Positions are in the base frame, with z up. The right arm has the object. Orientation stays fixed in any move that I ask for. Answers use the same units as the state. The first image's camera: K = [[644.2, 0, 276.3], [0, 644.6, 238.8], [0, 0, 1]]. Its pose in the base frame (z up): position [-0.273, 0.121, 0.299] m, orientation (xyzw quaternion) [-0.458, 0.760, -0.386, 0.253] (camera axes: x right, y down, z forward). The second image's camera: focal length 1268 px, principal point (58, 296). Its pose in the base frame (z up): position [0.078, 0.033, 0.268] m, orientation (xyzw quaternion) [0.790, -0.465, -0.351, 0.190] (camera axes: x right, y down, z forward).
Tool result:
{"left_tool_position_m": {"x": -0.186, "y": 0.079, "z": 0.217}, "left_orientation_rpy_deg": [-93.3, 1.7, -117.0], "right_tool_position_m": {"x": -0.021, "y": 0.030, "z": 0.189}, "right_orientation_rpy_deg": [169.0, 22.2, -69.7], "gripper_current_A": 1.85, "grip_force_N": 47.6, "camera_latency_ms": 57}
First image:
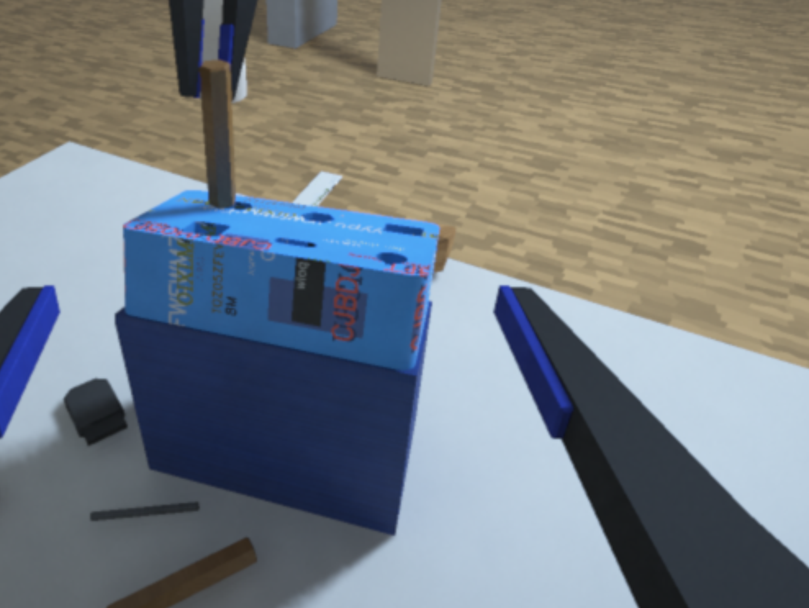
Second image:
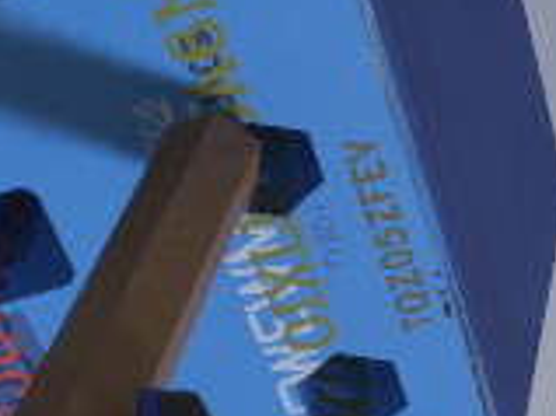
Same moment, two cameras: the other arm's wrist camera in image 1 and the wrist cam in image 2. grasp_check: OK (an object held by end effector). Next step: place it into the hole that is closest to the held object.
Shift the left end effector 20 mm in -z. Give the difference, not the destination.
{"x": 0.000, "y": 0.000, "z": -0.020}
